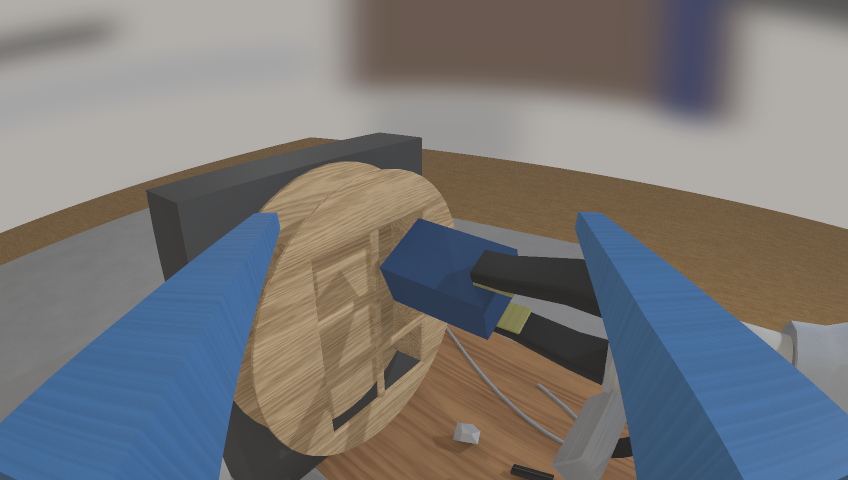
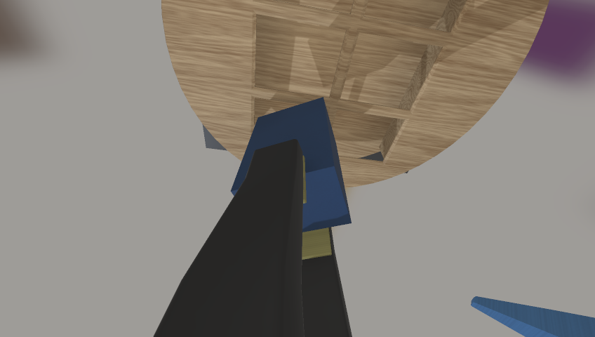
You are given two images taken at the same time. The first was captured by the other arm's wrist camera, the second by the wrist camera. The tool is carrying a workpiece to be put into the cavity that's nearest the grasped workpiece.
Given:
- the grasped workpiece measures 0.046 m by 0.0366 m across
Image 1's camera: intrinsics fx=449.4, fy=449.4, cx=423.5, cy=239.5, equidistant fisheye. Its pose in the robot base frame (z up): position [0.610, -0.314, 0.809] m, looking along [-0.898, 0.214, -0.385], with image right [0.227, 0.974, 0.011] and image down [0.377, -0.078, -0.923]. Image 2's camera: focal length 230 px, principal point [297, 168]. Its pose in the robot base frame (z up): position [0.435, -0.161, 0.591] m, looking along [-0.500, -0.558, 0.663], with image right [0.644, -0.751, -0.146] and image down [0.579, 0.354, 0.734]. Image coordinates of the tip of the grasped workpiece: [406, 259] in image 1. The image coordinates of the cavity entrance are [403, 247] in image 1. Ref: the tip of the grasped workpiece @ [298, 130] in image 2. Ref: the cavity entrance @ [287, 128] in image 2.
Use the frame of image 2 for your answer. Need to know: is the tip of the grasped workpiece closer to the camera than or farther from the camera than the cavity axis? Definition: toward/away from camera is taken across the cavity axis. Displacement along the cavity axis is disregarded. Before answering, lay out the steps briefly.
Image 2: leading end at [298, 130], cavity at [287, 128]
Image 1: leading end at [406, 259], cavity at [403, 247]
Let g be the gap along the axis, d the offset away from image 2's camera, and s the offset to the right in image 2
s ≈ 7.9 mm
In image 2 it looks 0.5 mm out along the axis: 0.53 g + 0.84 d - 0.04 s = 0.5
In image 1 it looks 3.9 mm out along the axis: 0.83 g - 0.31 d - 0.47 s = 3.9
Solving: g = 7.7 mm, d = -3.9 mm
So: Closer

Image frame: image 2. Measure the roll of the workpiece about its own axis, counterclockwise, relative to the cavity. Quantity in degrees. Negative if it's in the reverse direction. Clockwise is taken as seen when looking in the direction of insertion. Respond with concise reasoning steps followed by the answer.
Across its leading end, its midline runs from [268, 139] to [330, 121]
Matched to the cavity, that would run from [265, 126] to [330, 135]
So it's rolled about 27° counterclockwise
So: +27

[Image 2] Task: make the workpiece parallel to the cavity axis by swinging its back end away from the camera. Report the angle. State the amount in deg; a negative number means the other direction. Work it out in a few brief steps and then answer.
If it were straight, the workpiece would be seen about 33° from end-on
It's seen about 29° from end-on
Its back end leans 33 - 29 = 4° closer to the camera, so its leading end points farther from the camera
So: +4
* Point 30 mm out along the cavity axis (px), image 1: [439, 257]
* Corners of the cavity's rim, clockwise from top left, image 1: [379, 230], [424, 210], [424, 261], [381, 286]
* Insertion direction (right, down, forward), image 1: [-0.82, -0.23, 0.53]
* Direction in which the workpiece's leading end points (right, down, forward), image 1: [-0.83, -0.28, 0.49]
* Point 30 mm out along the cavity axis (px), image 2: [285, 153]
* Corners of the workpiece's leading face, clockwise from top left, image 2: [257, 117], [323, 96], [336, 143], [277, 158]
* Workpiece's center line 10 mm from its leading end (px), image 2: [297, 138]
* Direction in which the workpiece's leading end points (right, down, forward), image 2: [0.03, -0.62, 0.79]
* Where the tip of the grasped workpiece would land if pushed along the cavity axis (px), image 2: [298, 125]
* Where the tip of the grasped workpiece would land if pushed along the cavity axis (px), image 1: [397, 256]

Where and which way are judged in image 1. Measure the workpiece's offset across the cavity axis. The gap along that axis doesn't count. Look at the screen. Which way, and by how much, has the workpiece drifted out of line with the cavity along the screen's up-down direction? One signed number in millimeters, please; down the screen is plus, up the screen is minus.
+7.7 mm

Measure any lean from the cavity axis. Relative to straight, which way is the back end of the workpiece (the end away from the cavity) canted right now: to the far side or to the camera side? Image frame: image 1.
Far side

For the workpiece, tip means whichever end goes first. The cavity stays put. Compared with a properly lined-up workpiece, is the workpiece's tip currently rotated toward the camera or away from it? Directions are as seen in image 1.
The tip is rotated 3° toward the camera.

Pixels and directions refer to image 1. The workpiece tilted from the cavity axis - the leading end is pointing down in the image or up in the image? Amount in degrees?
Up, 3°

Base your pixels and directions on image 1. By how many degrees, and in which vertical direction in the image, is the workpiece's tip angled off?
3° up
